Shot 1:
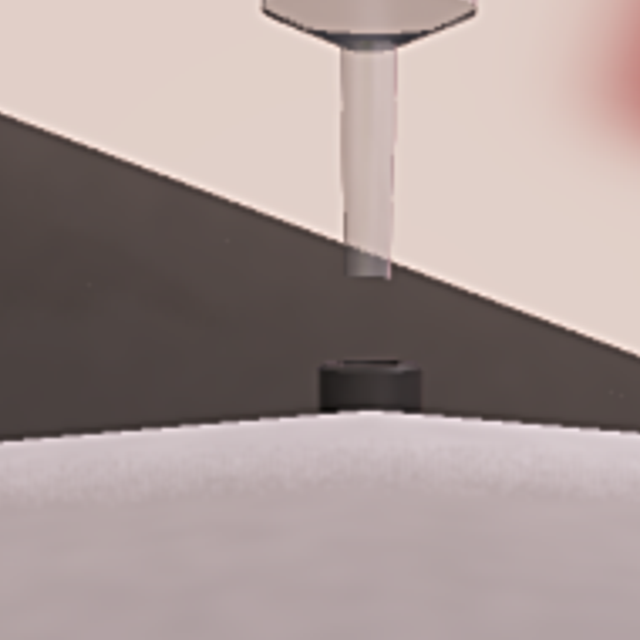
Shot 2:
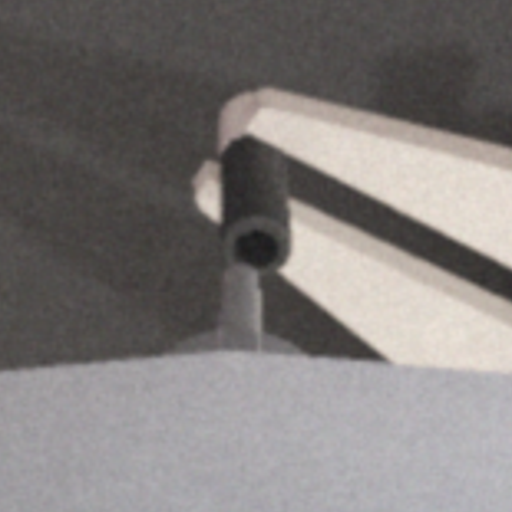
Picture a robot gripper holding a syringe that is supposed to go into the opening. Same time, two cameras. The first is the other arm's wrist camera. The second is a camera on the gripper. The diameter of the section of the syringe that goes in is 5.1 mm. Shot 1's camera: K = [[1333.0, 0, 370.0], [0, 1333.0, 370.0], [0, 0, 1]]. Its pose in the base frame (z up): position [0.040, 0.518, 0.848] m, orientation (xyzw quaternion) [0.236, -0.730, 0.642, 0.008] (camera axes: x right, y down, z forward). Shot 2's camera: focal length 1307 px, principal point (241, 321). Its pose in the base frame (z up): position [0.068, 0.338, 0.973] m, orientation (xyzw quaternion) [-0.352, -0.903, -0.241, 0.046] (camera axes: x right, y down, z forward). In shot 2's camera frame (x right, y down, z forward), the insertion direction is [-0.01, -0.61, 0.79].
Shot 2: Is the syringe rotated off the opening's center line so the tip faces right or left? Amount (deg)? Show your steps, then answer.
Tip at (241, 278)
10 mm back along its center line: (239, 327)
If it were straight, that would be at (242, 329)
The difference has a component of 2.7 px left
At about 8.88 px/mm, that's 2.7 / 8.88 = 0.3 mm
Its back end leans asin(0.3 / 10) = 2° that way, so its tip points right
So: 2° right
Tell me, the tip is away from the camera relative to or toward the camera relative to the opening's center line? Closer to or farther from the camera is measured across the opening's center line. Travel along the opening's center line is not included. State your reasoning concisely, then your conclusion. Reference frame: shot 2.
Shot 2: tip at (241, 278), opening at (256, 249)
Shot 1: tip at (367, 277), opening at (370, 362)
Let g be the gap along the axis, d the offset away from shot 2's camera, and s the offset to the right in shot 2
s ≈ -1.9 mm
In shot 2 it looks 3.4 mm out along the axis: 0.57 g + 0.82 d + 0.01 s = 3.4
In shot 1 it looks 7.5 mm out along the axis: 1.0 g - 0.05 d - 0.07 s = 7.5
Solving: g = 7.3 mm, d = -0.9 mm
So: Toward
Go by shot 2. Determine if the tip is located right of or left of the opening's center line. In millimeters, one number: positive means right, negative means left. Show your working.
Tip at (241, 278), opening at (256, 249)
Gap along the axis ≈ 7.4 mm
Pushed straight in, it lands at (240, 243)
Its miss has a component of 15.5 px left
Scale that way ≈ 8.1 px/mm
Offset = 15.5 / 8.1 = 1.9 mm
So: -1.9
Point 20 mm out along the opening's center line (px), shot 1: (370, 129)
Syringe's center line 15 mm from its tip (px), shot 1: (368, 105)
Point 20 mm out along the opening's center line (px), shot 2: (259, 350)
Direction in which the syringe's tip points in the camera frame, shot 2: [0.02, -0.59, 0.81]
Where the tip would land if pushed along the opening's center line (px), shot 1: (367, 360)
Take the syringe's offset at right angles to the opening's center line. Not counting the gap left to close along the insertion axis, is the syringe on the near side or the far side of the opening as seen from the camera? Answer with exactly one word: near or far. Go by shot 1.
far
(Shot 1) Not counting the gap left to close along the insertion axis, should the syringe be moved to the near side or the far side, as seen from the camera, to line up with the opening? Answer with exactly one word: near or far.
near
